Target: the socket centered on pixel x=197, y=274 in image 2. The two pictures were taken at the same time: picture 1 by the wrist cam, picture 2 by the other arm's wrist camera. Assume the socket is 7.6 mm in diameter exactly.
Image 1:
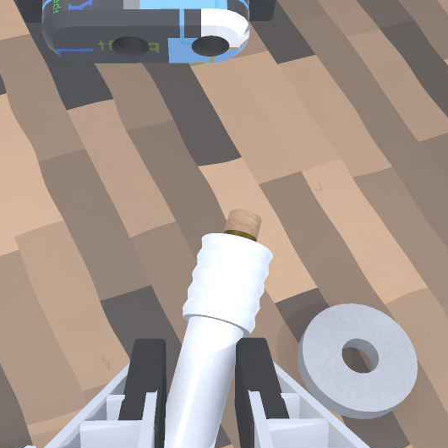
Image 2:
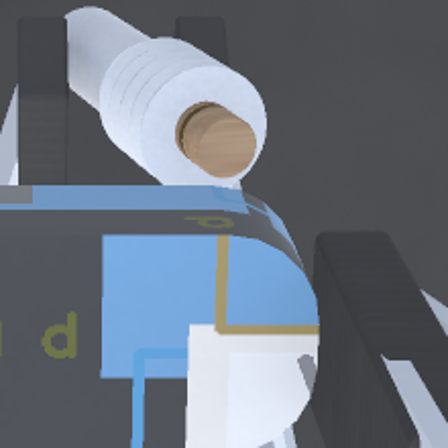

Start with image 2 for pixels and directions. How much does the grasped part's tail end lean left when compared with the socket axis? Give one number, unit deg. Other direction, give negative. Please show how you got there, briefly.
Tip at (227, 148)
50 mm back along its center line: (91, 50)
If it were straight, that would be at (189, 46)
The difference has a component of 94.7 px left
At about 7.41 px/mm, that's 94.7 / 7.41 = 12.8 mm
Its tail end leans asin(12.8 / 50) = 15° that way, so its tip points right
So: 15

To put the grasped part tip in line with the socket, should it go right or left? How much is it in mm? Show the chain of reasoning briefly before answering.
Tip at (227, 148), socket at (197, 274)
Gap along the axis ≈ 39.7 mm
Pushed straight in, it lands at (273, 269)
Its miss has a component of 74.0 px right
Scale that way ≈ 11.07 px/mm
Offset = 74.0 / 11.07 = 6.7 mm
So: 6.7 mm left
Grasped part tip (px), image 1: (245, 216)
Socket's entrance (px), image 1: (210, 46)
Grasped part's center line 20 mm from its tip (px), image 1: (222, 305)
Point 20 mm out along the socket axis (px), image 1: (211, 129)
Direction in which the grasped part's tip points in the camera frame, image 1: [0.26, -0.94, 0.23]
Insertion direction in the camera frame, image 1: [-0.01, -0.97, 0.23]
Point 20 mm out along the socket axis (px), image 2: (179, 206)
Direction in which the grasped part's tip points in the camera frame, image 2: [0.27, 0.29, -0.92]
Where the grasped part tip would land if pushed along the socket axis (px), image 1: (241, 47)
